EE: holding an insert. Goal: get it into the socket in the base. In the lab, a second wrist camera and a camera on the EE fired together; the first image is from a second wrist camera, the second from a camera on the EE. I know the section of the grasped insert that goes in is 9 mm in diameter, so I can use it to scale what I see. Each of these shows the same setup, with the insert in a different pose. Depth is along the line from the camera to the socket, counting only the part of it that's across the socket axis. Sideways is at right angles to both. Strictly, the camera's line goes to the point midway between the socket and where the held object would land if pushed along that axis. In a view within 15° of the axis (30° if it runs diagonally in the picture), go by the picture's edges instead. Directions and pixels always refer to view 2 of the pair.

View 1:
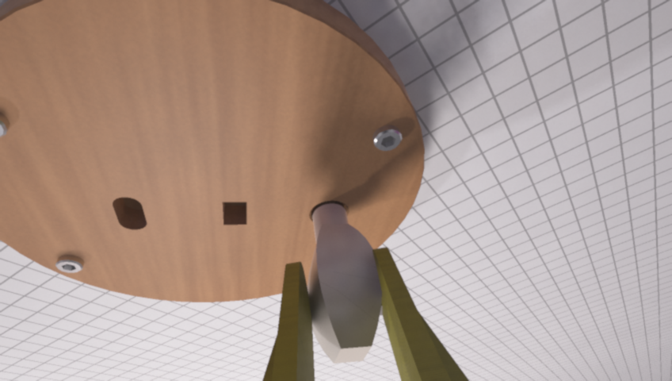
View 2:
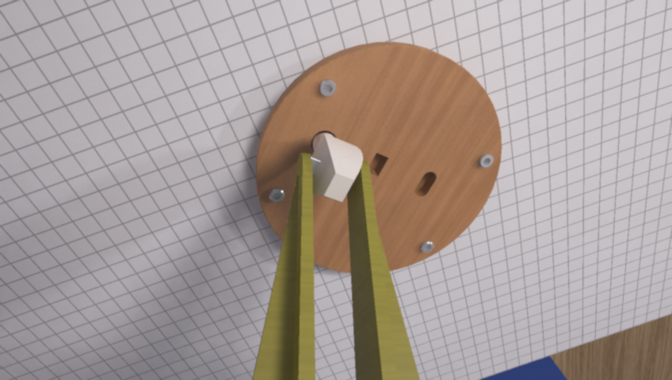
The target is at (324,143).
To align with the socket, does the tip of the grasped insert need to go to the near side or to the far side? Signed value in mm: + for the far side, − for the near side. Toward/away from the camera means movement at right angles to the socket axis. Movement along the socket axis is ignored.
0.0

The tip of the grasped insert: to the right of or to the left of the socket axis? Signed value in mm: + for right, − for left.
0.0

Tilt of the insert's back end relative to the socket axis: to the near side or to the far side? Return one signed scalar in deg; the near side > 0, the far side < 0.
0

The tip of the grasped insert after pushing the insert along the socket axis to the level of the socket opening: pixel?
(324,143)

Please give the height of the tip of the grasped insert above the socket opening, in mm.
0.1 mm

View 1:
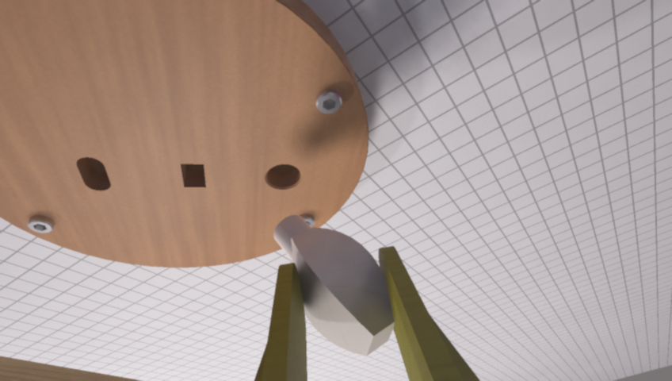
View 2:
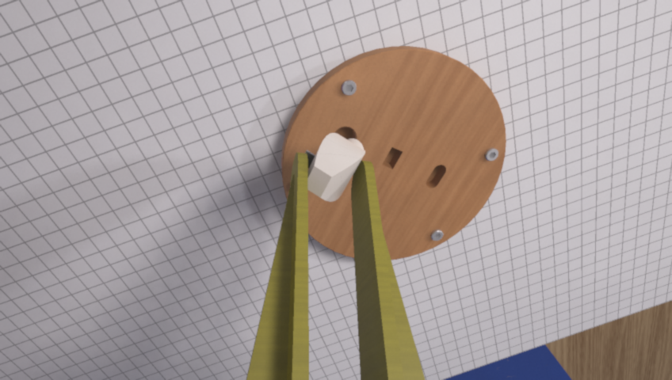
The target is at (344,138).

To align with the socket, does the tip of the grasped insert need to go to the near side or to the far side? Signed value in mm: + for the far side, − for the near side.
1.2

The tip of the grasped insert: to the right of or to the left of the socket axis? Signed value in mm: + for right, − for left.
1.0

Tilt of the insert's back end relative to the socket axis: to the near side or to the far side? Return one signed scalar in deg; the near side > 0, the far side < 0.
18

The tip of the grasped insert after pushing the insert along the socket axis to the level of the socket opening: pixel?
(345,134)

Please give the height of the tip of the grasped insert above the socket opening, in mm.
16.4 mm

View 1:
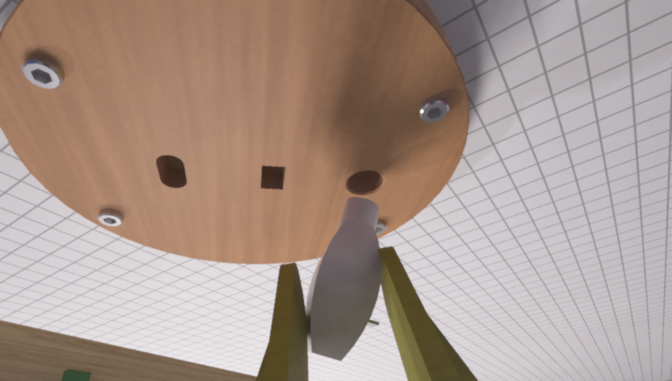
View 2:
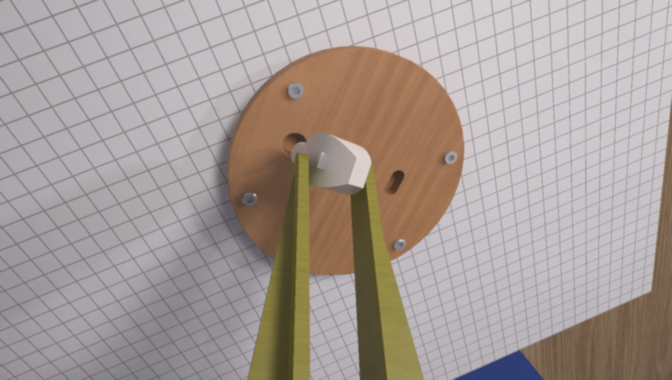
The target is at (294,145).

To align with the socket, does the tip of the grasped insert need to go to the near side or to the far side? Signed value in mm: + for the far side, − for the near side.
-1.3

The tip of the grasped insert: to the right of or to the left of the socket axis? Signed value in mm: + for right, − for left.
0.8

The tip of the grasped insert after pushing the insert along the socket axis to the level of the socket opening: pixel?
(297,147)

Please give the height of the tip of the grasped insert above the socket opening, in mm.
7.2 mm

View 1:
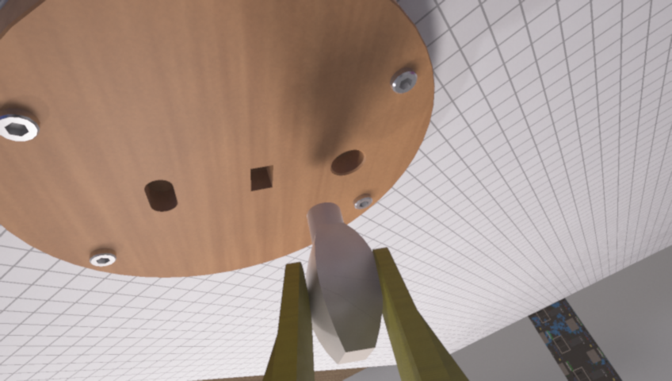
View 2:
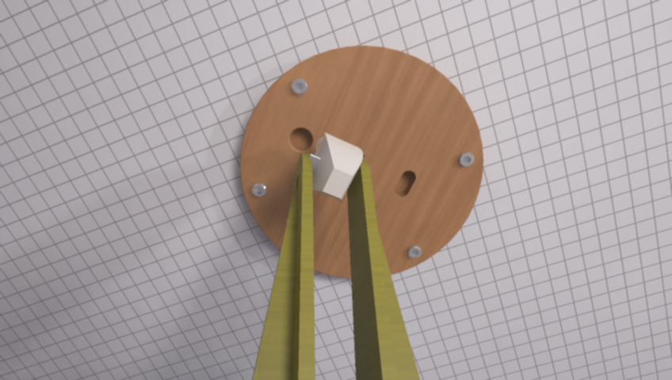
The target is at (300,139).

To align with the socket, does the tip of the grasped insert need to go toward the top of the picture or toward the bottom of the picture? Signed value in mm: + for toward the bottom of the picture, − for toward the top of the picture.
-0.3

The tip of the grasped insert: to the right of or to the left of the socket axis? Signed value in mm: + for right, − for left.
11.4

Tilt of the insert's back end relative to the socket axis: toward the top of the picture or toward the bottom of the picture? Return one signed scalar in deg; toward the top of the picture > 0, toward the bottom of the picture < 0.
-4

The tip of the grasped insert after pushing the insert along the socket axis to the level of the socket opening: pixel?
(328,140)

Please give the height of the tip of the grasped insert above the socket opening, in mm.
11.2 mm

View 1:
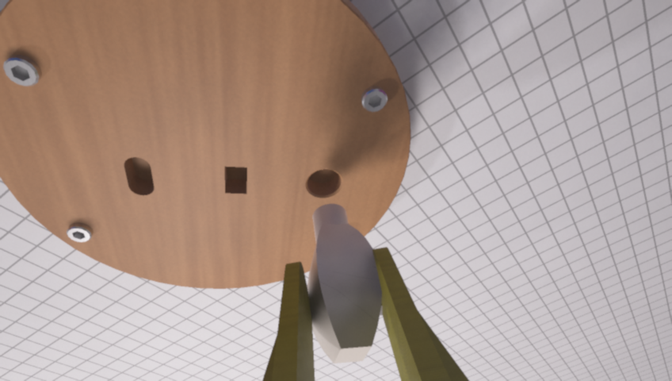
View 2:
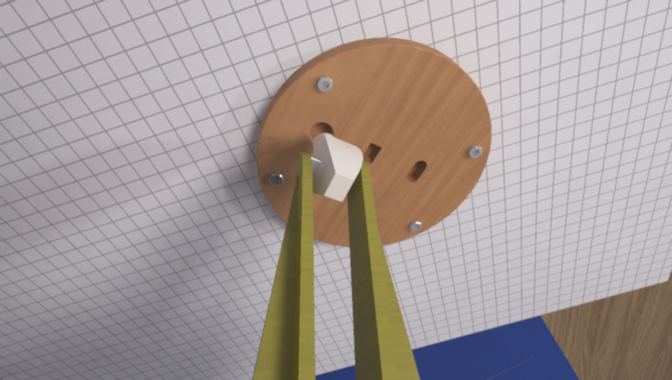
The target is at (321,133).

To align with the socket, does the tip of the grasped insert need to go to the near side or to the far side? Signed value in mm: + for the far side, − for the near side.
1.4

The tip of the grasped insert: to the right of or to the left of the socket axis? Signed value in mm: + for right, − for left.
0.6

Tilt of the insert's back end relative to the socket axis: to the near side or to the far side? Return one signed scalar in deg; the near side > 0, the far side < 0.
8

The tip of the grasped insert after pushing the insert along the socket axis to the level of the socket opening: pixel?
(321,130)

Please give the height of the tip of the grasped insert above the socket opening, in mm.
10.7 mm

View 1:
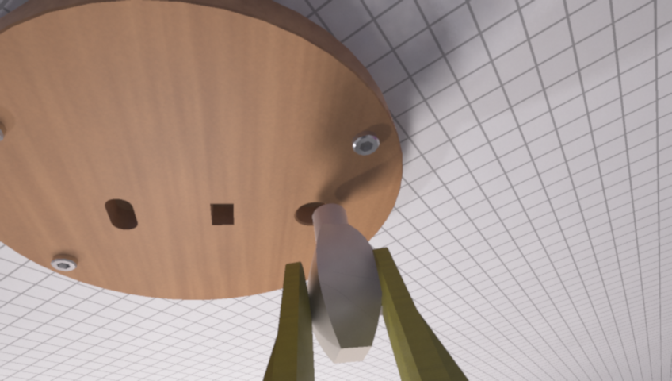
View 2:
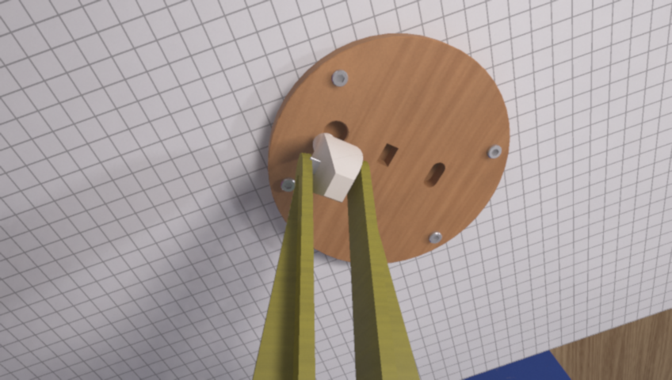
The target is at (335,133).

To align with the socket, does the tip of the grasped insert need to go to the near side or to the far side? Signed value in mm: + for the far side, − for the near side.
-0.8

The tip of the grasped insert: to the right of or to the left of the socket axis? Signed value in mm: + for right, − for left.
-5.6

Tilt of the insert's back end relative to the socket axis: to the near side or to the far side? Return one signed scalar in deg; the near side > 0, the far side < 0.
0

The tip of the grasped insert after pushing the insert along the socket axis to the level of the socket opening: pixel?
(323,140)

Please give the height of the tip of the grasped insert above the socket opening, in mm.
3.4 mm
